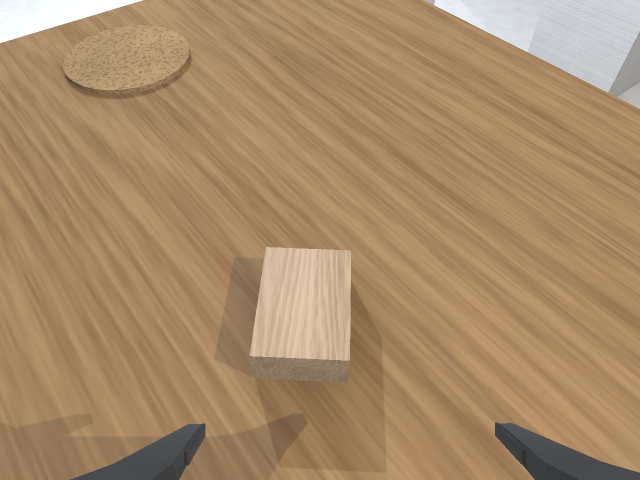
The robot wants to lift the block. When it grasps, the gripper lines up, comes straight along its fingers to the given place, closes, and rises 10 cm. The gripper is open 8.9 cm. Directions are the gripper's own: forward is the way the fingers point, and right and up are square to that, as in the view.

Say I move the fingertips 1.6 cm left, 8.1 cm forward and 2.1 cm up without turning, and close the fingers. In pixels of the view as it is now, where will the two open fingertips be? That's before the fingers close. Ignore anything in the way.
[210, 318] and [400, 318]

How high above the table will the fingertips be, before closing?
2.6 cm

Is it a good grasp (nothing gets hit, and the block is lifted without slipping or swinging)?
No.

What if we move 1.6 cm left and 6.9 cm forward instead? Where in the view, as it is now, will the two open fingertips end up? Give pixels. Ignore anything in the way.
[204, 371] and [404, 370]

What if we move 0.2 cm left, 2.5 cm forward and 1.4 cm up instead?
[214, 364] and [462, 363]

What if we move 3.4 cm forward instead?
[225, 395] and [462, 394]

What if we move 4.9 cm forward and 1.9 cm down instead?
[232, 431] and [452, 431]

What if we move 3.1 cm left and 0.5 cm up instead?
[104, 413] and [394, 412]

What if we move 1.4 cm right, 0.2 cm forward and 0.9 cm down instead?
[250, 454] and [535, 453]
